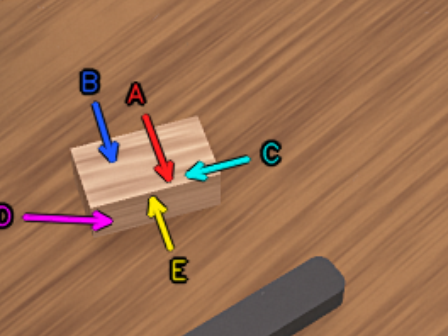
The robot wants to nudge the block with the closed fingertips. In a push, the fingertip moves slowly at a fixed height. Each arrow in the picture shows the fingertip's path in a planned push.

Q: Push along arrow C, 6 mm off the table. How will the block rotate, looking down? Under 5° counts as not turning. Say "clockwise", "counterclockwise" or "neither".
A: neither
